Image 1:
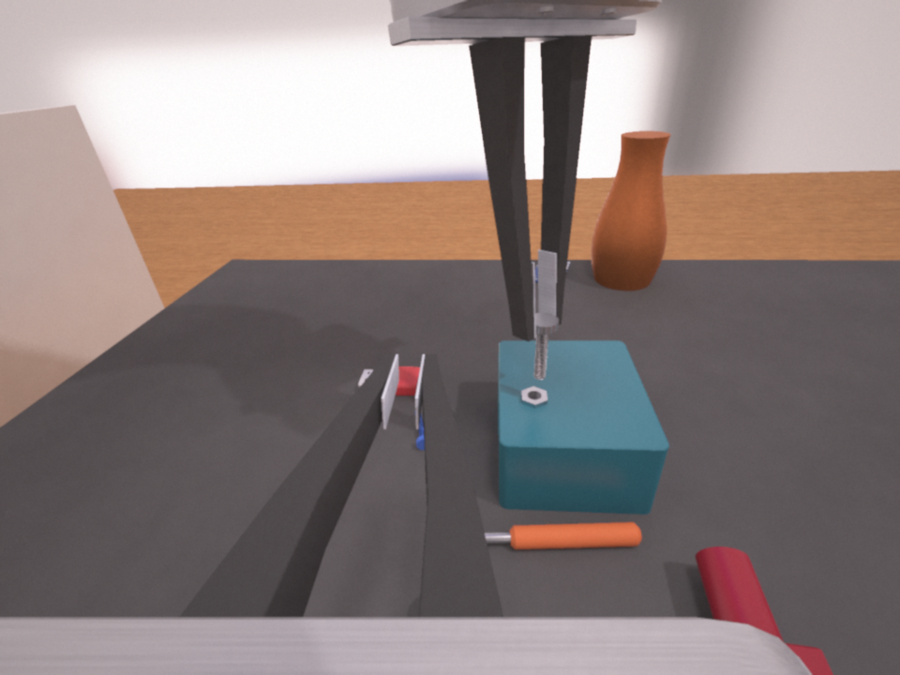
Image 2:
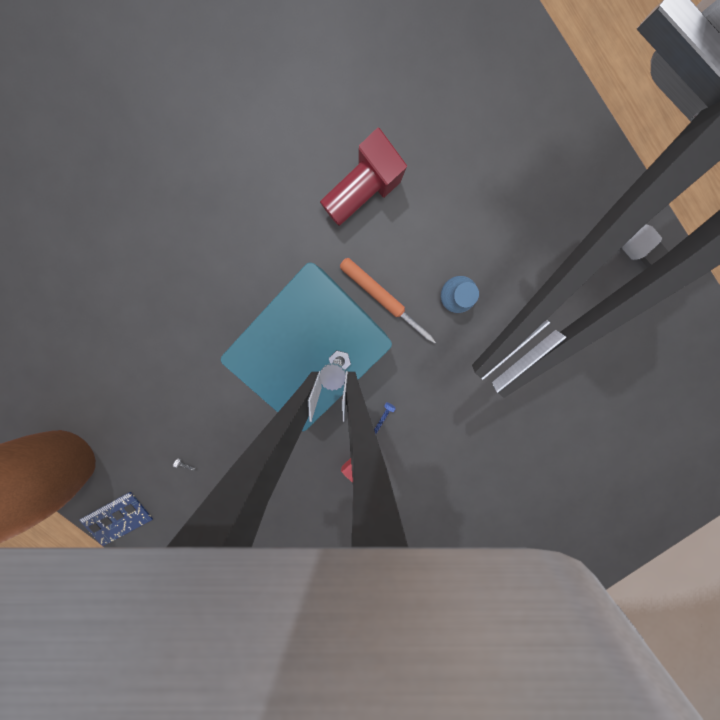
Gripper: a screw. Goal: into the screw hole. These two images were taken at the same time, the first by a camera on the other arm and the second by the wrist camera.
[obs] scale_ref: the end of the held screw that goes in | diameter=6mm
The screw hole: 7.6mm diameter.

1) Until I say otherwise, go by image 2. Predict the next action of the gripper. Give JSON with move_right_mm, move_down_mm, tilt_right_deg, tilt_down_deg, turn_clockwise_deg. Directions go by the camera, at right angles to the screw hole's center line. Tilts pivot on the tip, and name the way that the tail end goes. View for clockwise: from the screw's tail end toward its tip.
{"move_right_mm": 0.9, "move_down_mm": 1.9, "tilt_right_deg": 1, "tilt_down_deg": 0, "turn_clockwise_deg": 0}
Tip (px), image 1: (539, 376)
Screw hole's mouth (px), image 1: (534, 395)
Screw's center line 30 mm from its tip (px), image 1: (543, 326)
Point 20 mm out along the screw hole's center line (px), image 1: (536, 364)
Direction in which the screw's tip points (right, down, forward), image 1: [0.05, 0.85, 0.52]
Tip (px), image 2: (337, 363)
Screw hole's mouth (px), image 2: (339, 361)
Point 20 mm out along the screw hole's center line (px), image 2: (337, 368)
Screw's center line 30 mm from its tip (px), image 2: (333, 375)
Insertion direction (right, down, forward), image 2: [-0.01, -0.22, 0.98]
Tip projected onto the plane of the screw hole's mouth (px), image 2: (338, 358)
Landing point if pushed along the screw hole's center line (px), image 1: (538, 396)
